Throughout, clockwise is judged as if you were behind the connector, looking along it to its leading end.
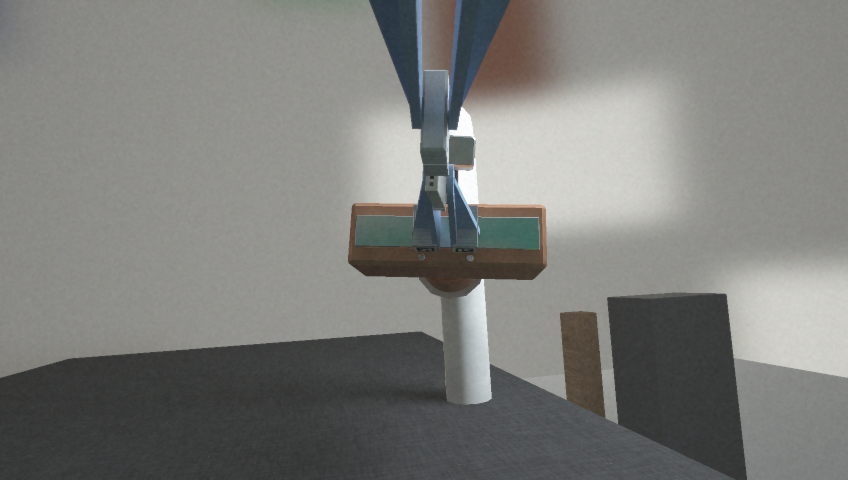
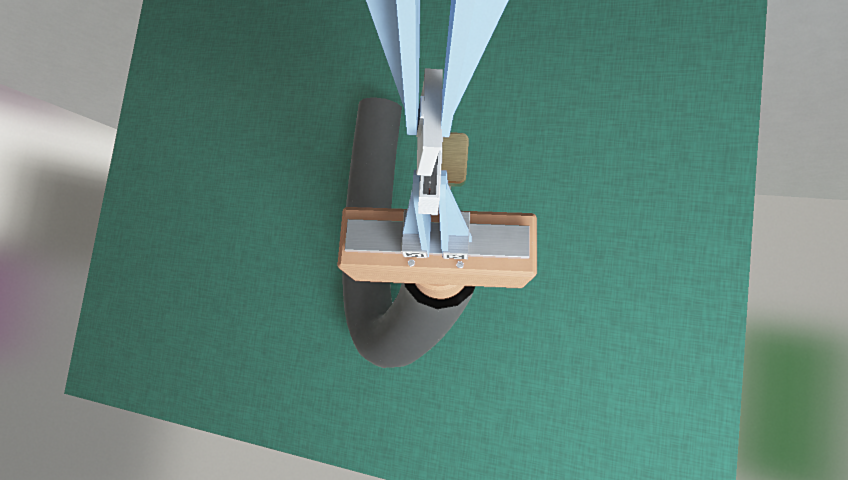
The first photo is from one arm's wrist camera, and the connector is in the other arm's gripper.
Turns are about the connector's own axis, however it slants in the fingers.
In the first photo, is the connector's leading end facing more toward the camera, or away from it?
Toward
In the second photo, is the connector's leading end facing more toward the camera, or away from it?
Away
